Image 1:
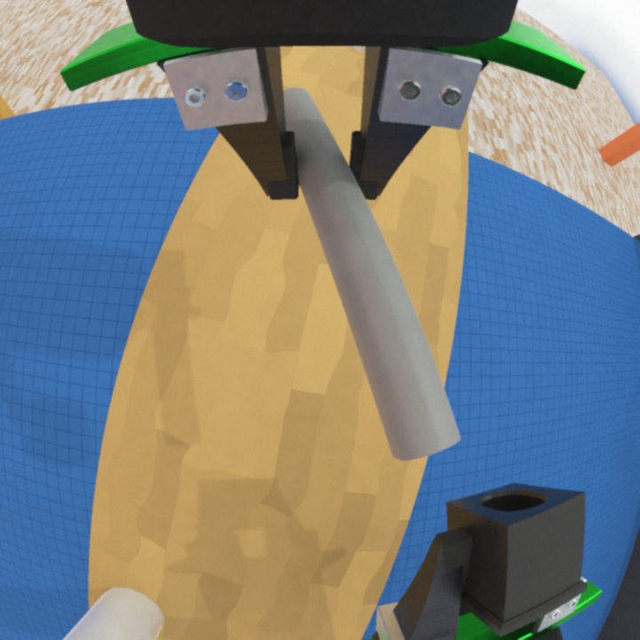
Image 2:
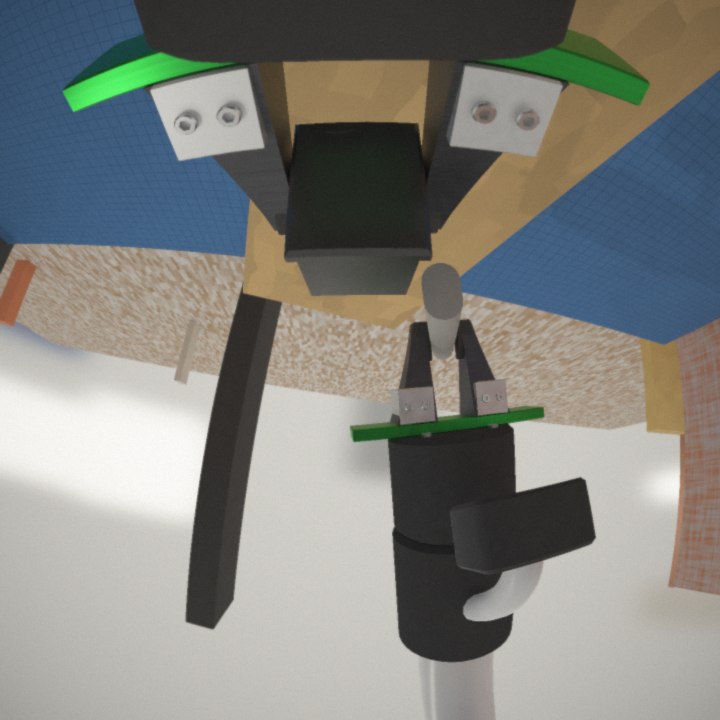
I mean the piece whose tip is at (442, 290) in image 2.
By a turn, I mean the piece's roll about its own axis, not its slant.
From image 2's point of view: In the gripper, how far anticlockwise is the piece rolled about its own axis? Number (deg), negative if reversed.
0
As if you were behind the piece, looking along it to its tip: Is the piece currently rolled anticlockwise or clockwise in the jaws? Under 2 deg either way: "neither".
neither
